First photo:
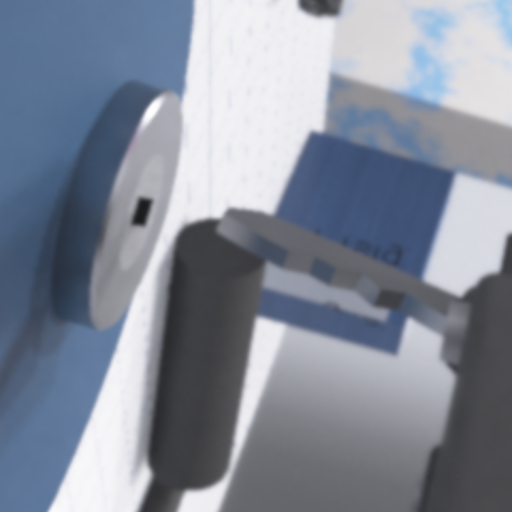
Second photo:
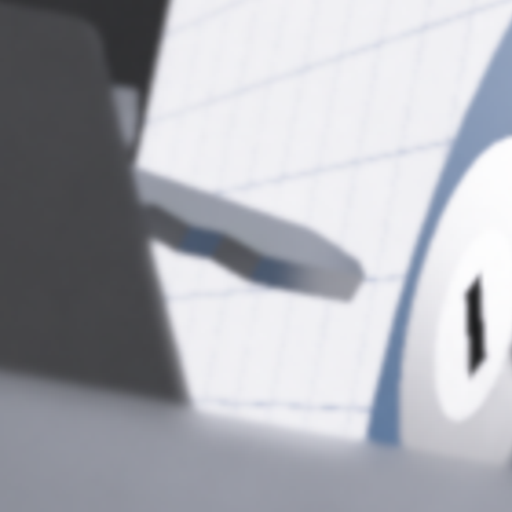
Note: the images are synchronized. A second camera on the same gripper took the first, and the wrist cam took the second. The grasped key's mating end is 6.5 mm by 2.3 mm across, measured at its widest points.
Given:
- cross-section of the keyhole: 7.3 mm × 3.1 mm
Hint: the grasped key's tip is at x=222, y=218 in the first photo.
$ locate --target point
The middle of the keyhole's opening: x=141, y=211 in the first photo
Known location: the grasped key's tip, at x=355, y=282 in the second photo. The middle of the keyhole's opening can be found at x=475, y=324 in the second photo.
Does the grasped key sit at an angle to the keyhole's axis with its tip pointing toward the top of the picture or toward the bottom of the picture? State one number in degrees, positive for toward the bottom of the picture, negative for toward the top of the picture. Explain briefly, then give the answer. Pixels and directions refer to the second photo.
Tip at x=355, y=282
10 mm back along its center line: x=220, y=234
If it were straight, that would be at x=211, y=246
The difference has a component of 13.0 px toward the top of the picture
At about 15.49 px/mm, that's 13.0 / 15.49 = 0.8 mm
Its tail end leans asin(0.8 / 10) = 5° that way, so its tip points toward the bottom of the picture
Answer: 5

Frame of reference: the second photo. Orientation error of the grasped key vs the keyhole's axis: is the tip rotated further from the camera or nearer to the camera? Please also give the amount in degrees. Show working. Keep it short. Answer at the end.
If it were straight, the grasped key would be seen about 72° from end-on
It's seen about 66° from end-on
Its tail end leans 72 - 66 = 6° nearer to the camera, so its tip points further from the camera
Answer: 6° further

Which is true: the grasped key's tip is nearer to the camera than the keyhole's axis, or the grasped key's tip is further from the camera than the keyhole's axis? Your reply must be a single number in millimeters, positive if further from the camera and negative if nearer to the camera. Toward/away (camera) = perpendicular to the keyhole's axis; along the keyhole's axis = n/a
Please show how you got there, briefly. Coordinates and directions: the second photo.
The second photo: tip at x=355, y=282, keyhole at x=475, y=324
The first photo: tip at x=222, y=218, keyhole at x=141, y=211
Let g be the gap along the axis, d the offset away from the second photo's camera, and s the offset downward in the second photo
s ≈ -0.8 mm
In the second photo it looks 8.1 mm out along the axis: 0.93 g + 0.36 d = 8.1
In the first photo it looks -1.6 mm across the axis (down is positive): -0.8 d - 0.6 s = -1.6
Solving: g = 7.7 mm, d = 2.6 mm
Answer: 2.6

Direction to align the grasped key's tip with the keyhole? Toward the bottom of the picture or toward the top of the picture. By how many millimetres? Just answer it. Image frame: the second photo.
0.8 mm down

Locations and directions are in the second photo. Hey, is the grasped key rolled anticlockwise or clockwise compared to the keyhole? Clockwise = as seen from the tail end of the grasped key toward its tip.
anticlockwise

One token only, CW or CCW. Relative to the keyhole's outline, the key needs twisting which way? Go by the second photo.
CW
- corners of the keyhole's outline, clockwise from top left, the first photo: x=138, y=195, x=153, y=199, x=145, y=227, x=129, y=225
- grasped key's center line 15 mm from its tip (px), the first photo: x=355, y=276
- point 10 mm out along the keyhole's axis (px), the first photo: x=236, y=239
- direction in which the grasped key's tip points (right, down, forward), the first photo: [-0.91, -0.40, -0.08]
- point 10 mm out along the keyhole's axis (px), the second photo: x=331, y=289
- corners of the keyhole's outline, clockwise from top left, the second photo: x=483, y=266, x=488, y=359, x=468, y=384, x=463, y=291
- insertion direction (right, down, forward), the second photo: [0.96, 0.25, 0.14]
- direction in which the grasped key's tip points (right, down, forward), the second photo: [0.91, 0.34, 0.23]
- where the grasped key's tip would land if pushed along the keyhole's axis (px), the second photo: x=464, y=309
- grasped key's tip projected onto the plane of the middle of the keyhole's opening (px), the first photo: x=150, y=198

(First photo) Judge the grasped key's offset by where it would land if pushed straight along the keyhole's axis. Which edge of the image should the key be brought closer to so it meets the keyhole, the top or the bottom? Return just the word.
bottom
